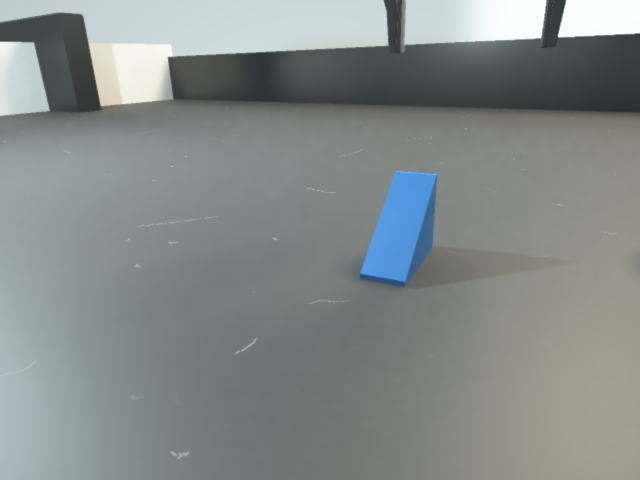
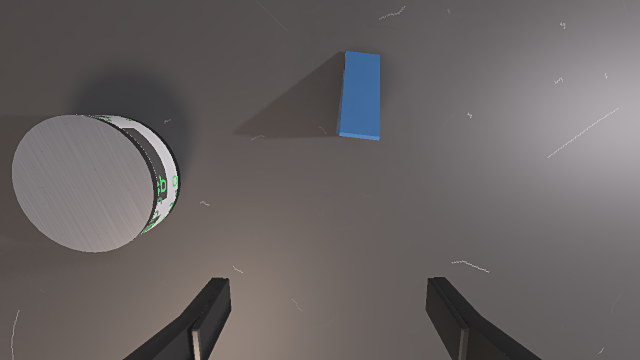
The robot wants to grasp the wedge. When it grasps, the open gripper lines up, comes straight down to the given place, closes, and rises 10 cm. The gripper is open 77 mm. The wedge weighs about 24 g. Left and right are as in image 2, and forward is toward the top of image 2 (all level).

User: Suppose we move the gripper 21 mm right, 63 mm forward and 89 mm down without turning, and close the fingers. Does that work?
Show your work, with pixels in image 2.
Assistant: Open fingertips: [299, 126] and [418, 125]
Their height above the table: 13 mm
Way in: clear.
The fingers overlap it by 29 mm from their tips.
Width at the pads: 23 mm
Once gripped, the pads press on it head-on.
Weight: about 24 g
Center of mass: [358, 105], 15 mm horizontally from the middle of where it's gripped
The pads can hold that.
Answer: Yes

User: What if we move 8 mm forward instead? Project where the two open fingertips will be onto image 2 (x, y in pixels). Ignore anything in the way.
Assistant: [230, 276] and [428, 275]

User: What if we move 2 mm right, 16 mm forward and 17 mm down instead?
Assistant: [245, 239] and [419, 238]

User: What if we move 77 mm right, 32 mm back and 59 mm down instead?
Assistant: [388, 285] and [515, 285]

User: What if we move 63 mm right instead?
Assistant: [391, 294] and [588, 294]
